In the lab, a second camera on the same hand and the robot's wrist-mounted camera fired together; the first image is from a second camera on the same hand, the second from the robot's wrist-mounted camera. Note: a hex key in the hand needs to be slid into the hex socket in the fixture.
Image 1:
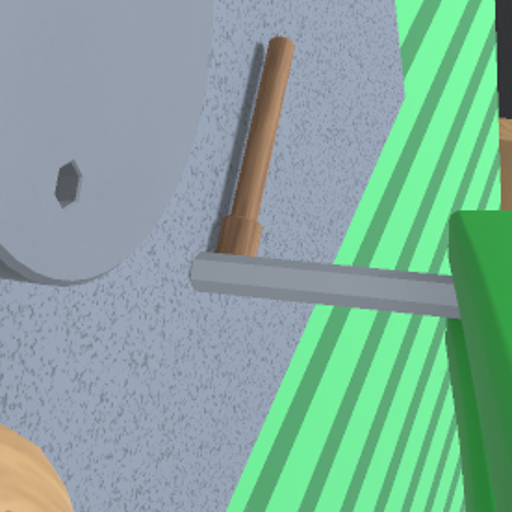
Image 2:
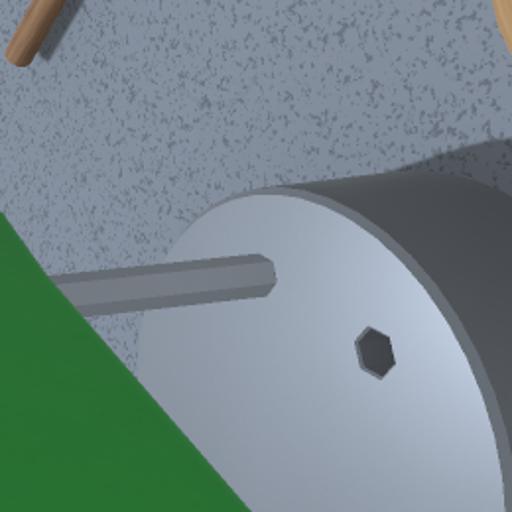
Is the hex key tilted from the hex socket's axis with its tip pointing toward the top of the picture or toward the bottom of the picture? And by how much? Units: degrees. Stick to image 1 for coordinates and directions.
Down, 2 degrees
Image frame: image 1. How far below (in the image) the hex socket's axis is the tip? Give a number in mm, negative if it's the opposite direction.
9.0
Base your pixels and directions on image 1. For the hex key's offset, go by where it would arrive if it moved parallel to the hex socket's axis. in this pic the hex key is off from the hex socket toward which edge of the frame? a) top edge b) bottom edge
b
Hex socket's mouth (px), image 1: (69, 185)
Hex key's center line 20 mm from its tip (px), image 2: (115, 291)
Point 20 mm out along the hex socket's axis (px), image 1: (211, 201)
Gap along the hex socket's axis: 15.6 mm
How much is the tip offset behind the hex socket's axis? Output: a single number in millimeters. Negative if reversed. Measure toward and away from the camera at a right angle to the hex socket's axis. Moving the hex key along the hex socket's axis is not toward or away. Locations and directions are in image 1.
7.6
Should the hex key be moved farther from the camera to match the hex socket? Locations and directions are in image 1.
No
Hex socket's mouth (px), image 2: (374, 352)
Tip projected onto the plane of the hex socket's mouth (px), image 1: (89, 257)
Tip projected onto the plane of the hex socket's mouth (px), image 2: (369, 259)
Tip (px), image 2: (265, 274)
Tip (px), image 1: (195, 271)
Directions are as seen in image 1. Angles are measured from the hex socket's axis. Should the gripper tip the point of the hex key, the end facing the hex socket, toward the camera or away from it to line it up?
Away from it
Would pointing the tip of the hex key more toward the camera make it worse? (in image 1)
Yes
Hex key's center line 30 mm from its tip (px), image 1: (420, 293)
